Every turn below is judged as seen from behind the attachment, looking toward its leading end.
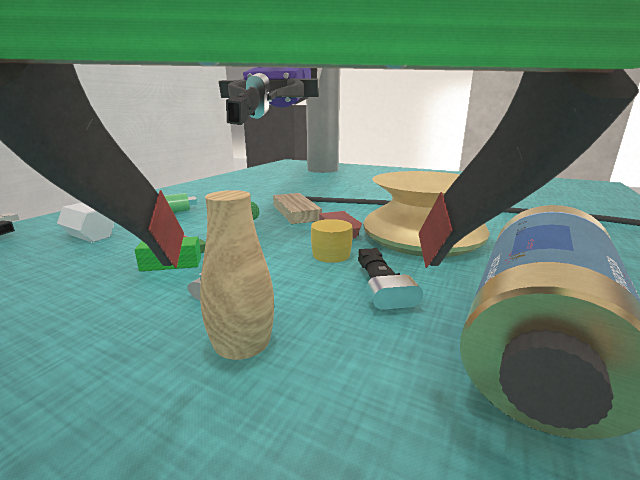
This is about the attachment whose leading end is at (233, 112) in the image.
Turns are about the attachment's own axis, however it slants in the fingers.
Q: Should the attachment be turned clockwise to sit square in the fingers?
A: yes
